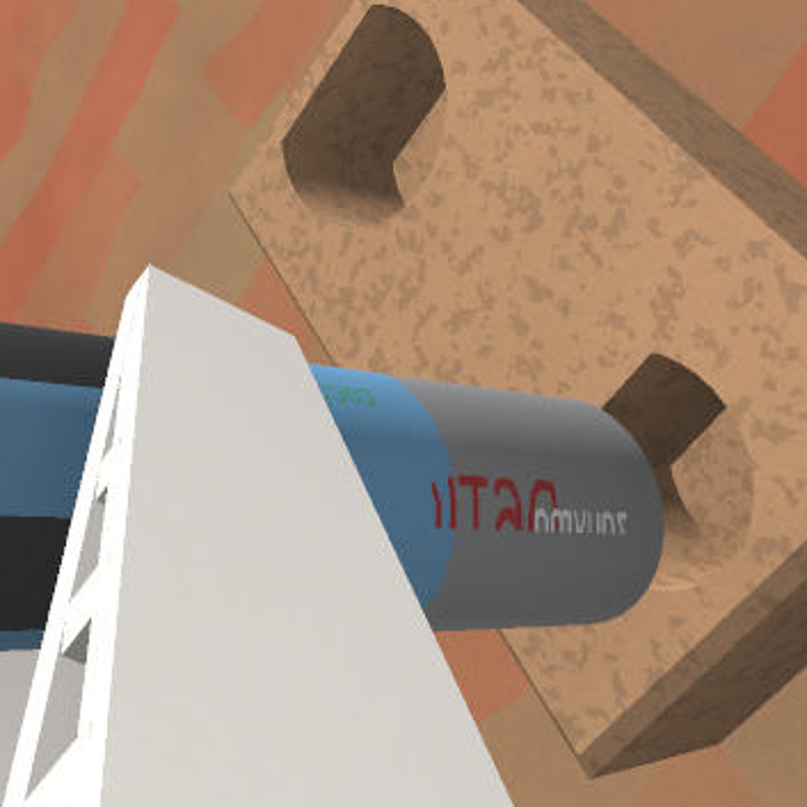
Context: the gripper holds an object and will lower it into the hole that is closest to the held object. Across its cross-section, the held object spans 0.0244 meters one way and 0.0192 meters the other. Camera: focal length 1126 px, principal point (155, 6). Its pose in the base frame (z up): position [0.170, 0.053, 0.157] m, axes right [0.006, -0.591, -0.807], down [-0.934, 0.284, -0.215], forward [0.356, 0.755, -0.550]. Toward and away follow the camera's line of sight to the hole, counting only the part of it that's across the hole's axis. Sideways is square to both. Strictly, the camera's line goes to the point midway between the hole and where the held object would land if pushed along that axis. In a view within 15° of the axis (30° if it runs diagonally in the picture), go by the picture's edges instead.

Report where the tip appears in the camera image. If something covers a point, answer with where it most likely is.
(569, 506)
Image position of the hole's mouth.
(641, 465)
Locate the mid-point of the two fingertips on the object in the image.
(133, 424)
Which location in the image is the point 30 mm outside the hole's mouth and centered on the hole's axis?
(471, 468)
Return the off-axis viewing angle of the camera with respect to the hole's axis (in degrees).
32.0°
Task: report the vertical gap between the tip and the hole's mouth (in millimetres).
3 mm
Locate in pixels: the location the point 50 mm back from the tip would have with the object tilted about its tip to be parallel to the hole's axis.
(245, 522)
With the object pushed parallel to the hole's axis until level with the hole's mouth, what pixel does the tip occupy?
(582, 505)
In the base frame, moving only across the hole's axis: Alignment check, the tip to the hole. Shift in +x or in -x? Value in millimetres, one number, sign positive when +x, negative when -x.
5
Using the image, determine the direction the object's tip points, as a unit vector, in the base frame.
[-0.05, 0.01, -1.00]
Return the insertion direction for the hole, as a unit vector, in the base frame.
[0.00, 0.00, -1.00]
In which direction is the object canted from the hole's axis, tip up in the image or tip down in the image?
down
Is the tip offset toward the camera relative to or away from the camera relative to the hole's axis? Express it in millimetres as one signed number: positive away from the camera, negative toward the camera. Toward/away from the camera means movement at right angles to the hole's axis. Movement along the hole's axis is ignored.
9
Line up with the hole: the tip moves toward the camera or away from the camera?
toward
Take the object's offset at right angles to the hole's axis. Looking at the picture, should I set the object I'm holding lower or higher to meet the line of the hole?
higher
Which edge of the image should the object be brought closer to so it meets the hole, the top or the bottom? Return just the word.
top
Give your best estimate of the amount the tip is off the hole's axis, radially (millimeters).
10 mm
